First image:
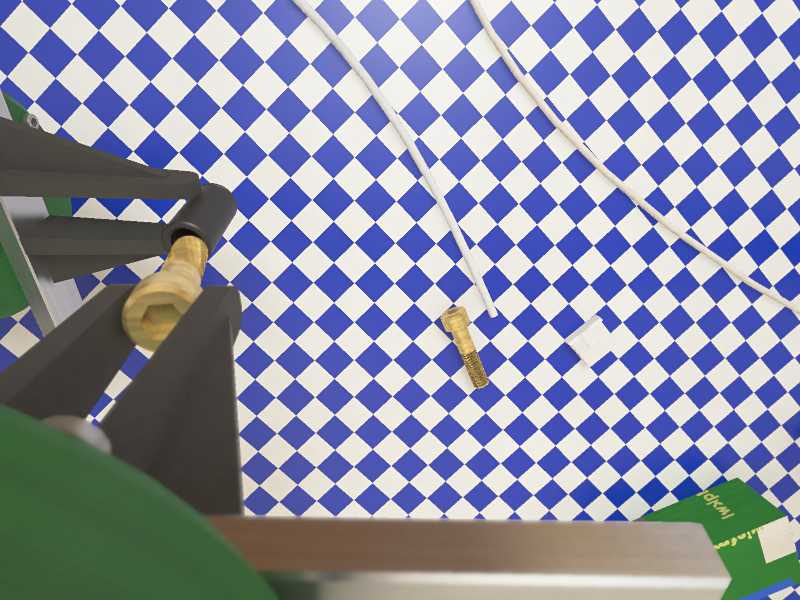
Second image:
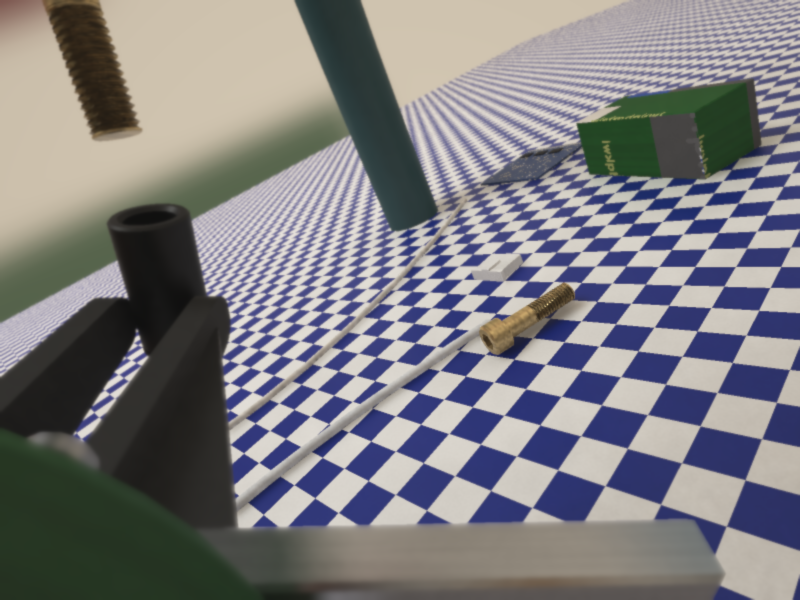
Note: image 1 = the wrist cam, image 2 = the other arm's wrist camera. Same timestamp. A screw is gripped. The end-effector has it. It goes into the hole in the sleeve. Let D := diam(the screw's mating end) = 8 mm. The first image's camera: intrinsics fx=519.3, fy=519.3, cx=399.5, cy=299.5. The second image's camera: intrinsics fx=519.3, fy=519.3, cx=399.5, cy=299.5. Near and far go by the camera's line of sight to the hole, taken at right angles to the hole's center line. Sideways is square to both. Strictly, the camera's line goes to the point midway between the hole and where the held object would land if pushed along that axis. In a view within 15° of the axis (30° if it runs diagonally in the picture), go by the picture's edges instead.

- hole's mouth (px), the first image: x=185, y=244
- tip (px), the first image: x=190, y=251
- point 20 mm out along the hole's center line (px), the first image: x=154, y=288
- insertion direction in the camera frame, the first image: [0.01, -0.57, 0.82]
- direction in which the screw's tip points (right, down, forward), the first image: [-0.25, -0.37, 0.89]
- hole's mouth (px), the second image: x=148, y=215
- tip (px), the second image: x=118, y=136
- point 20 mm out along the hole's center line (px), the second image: x=116, y=84
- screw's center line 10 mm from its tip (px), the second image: x=95, y=71
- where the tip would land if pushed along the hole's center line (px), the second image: x=135, y=203
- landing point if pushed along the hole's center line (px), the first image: x=206, y=228

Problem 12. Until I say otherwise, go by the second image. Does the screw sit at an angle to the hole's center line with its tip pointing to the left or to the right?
right

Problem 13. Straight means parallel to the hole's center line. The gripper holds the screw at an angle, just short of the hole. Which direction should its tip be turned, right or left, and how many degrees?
Left, 5 degrees

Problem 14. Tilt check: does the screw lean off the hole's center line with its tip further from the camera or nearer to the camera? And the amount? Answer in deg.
nearer, 19°

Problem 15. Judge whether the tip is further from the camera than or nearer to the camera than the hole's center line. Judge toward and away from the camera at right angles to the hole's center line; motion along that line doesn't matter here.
further

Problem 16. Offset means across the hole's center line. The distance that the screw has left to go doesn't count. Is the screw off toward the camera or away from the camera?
away from the camera
